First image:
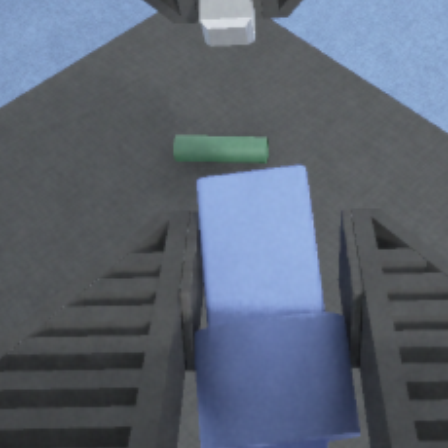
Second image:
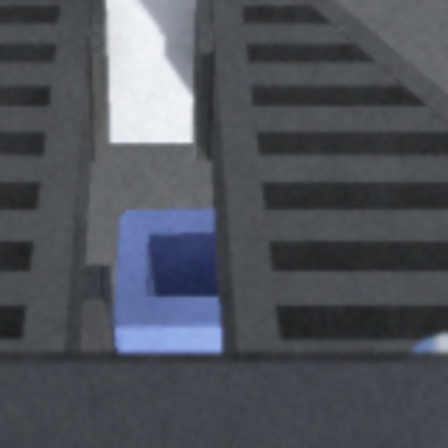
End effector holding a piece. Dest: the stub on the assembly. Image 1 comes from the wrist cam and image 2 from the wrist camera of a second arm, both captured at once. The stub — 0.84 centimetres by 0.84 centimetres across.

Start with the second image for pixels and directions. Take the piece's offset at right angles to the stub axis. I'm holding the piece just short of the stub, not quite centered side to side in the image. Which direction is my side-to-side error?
Rightward.

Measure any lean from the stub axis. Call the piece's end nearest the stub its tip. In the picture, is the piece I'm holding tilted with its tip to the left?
Yes

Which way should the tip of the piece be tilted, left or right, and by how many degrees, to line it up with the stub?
Right, 4 degrees

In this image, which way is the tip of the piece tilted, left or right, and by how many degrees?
Left, 4 degrees

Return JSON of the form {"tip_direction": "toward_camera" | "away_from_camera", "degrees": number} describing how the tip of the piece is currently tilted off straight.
{"tip_direction": "away_from_camera", "degrees": 2}
